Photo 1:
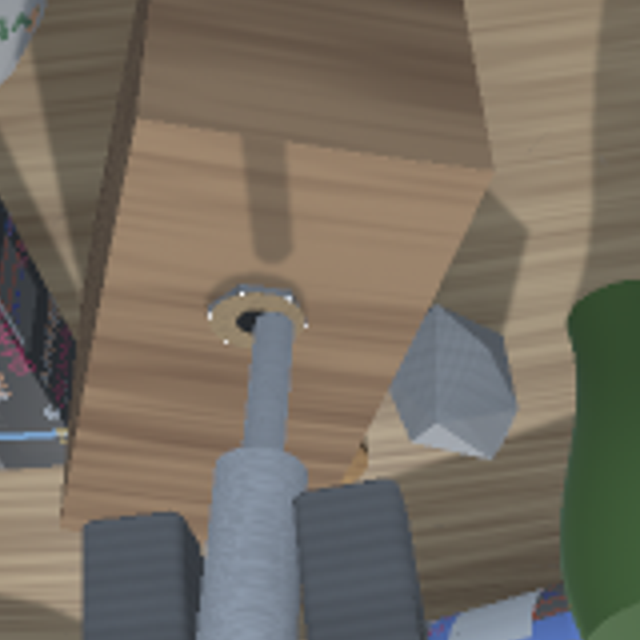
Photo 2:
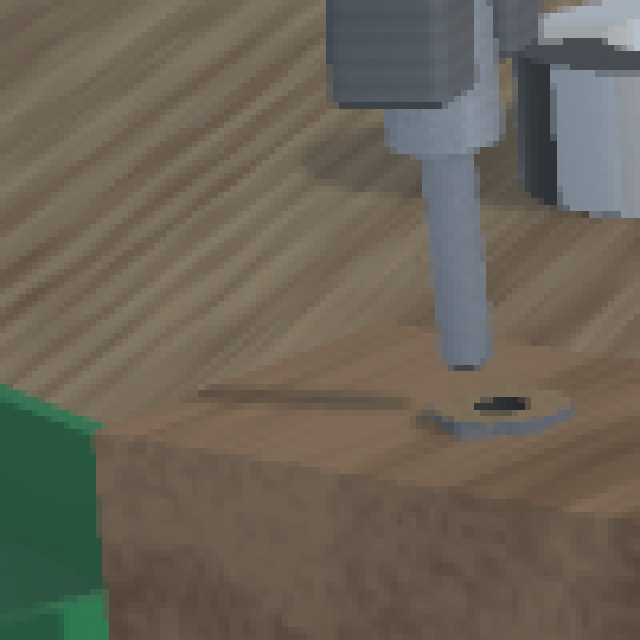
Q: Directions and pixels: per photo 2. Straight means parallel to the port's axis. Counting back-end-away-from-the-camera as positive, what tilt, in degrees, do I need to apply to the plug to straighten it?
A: 5 degrees
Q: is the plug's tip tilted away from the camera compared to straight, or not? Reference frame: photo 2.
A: yes
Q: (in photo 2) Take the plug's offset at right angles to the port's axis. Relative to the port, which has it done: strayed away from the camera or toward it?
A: away
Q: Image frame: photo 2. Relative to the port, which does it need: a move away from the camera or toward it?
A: toward
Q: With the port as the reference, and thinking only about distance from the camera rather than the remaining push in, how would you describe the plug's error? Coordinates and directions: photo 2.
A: Further from the camera than the target
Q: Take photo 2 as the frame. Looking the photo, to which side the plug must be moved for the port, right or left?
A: Right
